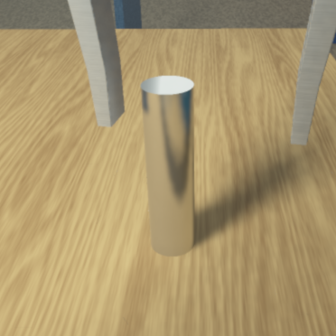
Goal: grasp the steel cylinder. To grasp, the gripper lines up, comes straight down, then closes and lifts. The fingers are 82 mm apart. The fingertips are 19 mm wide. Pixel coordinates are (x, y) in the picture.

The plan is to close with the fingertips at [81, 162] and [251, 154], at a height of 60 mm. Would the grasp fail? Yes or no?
No
